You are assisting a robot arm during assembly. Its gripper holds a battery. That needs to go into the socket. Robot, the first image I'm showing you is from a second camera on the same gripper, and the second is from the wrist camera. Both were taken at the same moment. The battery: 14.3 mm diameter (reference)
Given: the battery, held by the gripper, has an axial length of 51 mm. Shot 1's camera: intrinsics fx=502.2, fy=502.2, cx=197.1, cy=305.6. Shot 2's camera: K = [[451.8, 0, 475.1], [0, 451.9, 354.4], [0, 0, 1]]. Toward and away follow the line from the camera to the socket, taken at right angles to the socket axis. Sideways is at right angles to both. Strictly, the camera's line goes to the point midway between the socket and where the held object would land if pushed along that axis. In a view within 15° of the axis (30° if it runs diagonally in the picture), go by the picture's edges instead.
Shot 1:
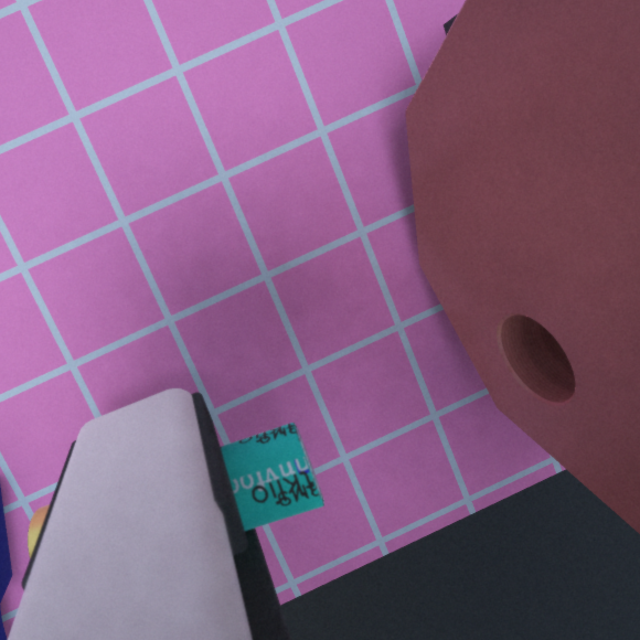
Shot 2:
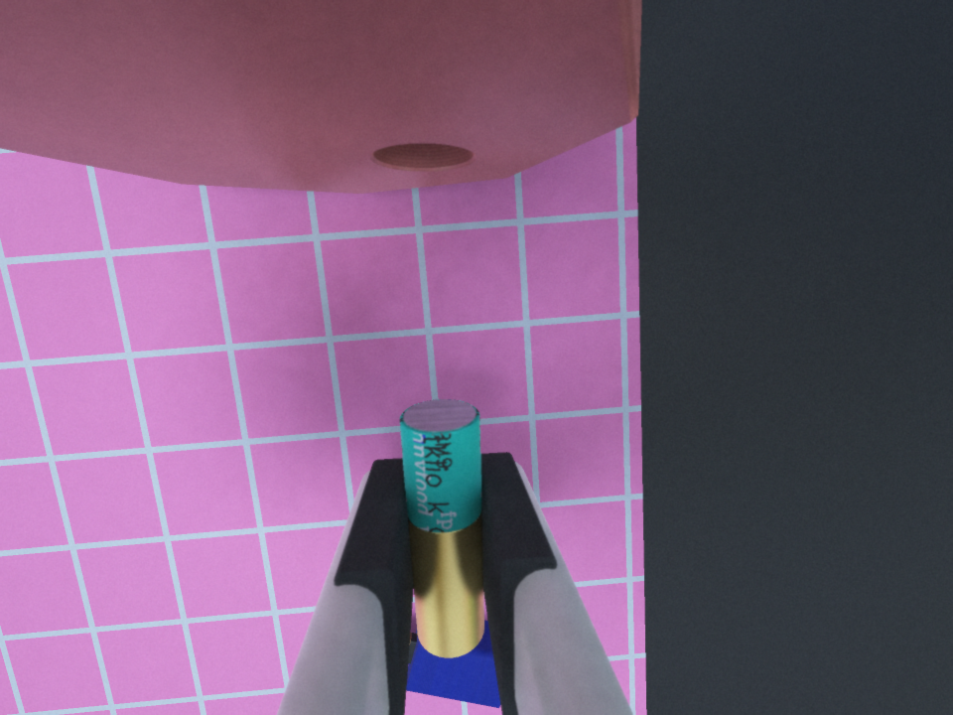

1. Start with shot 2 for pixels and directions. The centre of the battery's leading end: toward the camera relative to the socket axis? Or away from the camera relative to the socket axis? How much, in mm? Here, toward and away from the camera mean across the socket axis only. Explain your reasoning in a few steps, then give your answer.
Shot 2: tip at (439, 414), socket at (423, 159)
Shot 1: tip at (310, 462), socket at (532, 359)
Let g be the gap along the axis, d the offset away from shot 2's camera, and s the offset to the right in shot 2
s ≈ 1.0 mm
In shot 2 it looks 41.6 mm out along the axis: 0.97 g + 0.24 d = 41.6
In shot 1 it looks 1.8 mm across the axis (down is positive): -0.52 d + 0.86 s = 1.8
Solving: g = 43.3 mm, d = -1.8 mm
Answer: toward, 1.8 mm
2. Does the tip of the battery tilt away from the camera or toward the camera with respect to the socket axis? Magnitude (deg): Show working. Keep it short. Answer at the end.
If it were straight, the battery would be seen about 107° from end-on
It's seen about 116° from end-on
Its rear end leans 116 - 107 = 9° away from the camera, so its tip points toward the camera
Answer: toward, 9 degrees
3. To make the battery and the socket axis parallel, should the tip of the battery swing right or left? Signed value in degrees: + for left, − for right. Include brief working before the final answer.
Tip at (439, 414)
50 mm back along its center line: (451, 627)
If it were straight, that would be at (449, 660)
The difference has a component of 3.3 px right
At about 4.91 px/mm, that's 3.3 / 4.91 = 0.7 mm
Its rear end leans asin(0.7 / 50) = 1° that way, so its tip points left
Answer: -1
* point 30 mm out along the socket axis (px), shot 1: (375, 423)
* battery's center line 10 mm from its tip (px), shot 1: (254, 480)
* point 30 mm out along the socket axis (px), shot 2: (431, 338)
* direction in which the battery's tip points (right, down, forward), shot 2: [-0.02, -0.95, -0.31]
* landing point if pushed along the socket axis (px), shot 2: (429, 156)
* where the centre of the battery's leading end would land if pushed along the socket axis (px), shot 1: (541, 367)
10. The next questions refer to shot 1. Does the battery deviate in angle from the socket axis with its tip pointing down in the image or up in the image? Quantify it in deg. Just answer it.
down, 4 degrees
